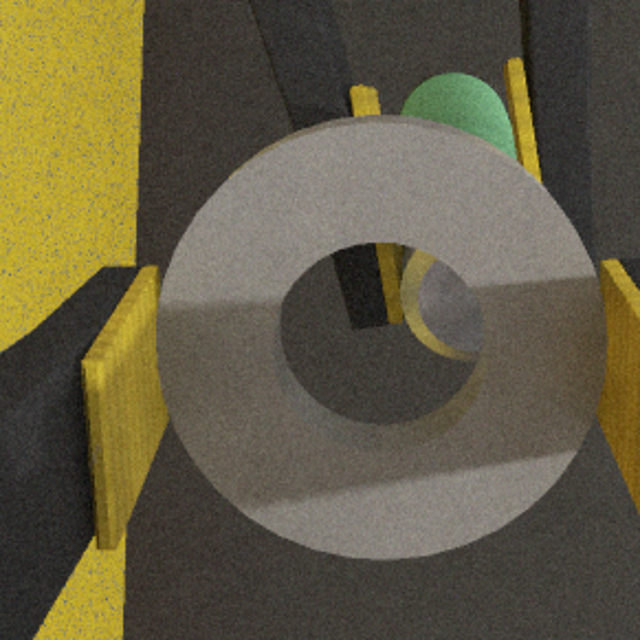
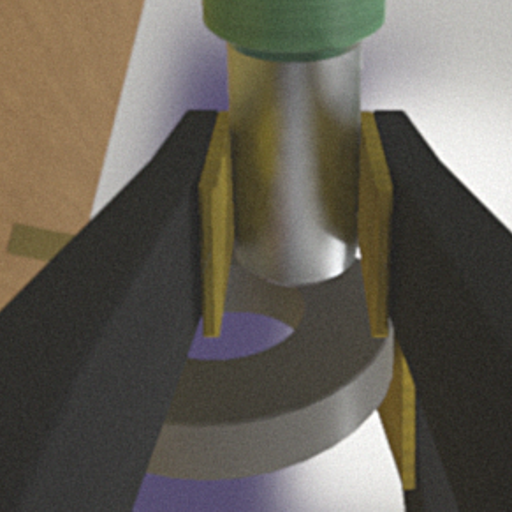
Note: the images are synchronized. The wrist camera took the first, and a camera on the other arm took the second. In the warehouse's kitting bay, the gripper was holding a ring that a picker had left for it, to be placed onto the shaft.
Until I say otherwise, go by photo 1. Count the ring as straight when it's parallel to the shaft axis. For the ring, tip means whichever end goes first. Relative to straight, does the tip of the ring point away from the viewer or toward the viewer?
away
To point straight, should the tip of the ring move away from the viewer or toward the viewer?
toward
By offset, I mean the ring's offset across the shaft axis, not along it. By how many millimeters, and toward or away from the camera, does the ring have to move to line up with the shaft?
0.7 mm toward the camera.
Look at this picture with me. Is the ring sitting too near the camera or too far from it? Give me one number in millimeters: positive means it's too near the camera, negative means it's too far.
-0.7 mm
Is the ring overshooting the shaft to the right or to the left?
left
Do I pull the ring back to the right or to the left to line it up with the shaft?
right
